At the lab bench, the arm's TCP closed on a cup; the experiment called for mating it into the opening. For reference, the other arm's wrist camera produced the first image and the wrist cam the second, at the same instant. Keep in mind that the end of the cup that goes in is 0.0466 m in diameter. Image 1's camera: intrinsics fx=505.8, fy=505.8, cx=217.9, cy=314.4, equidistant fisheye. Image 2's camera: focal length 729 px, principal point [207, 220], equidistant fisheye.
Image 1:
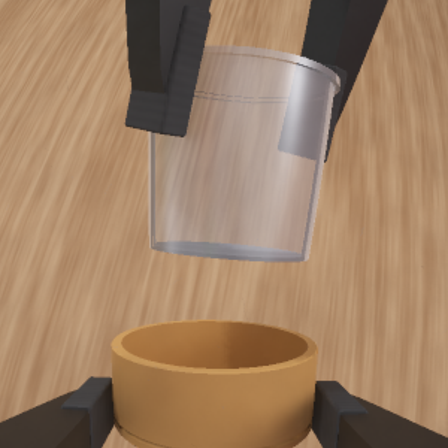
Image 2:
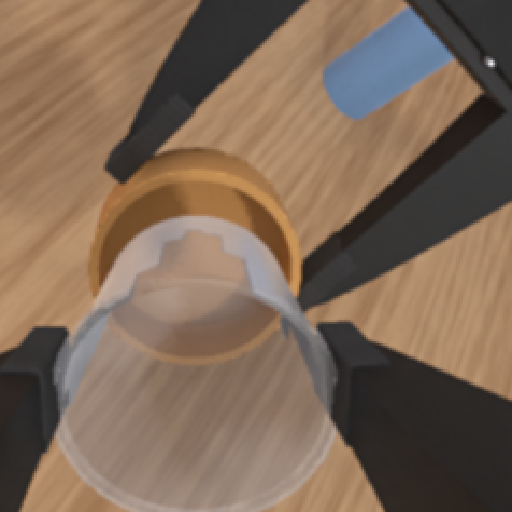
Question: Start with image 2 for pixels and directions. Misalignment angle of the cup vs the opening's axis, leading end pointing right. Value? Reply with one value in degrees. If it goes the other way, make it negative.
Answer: 2
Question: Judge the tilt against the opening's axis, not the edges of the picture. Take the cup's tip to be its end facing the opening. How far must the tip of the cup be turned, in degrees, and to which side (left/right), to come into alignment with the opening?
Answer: 2 degrees, left
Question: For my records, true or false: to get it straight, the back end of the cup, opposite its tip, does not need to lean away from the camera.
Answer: False
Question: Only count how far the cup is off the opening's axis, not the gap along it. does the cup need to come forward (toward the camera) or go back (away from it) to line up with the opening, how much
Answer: back, 4.7 mm
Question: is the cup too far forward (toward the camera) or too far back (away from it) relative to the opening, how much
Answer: too far forward, 4.7 mm
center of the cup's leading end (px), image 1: [228, 251]
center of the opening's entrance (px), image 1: [214, 340]
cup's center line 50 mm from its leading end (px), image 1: [241, 84]
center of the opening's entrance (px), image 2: [195, 274]
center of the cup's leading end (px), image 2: [196, 302]
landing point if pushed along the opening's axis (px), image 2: [193, 259]
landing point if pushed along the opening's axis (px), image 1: [226, 343]
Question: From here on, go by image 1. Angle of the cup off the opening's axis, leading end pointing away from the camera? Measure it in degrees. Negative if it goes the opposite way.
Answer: 1
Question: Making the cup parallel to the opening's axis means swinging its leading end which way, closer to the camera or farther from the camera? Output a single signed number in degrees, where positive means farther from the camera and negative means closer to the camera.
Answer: -1
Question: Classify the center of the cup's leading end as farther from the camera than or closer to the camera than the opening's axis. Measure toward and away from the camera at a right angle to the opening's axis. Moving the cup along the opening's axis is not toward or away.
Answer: closer
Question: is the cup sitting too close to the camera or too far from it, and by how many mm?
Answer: too close to the camera, 3.0 mm
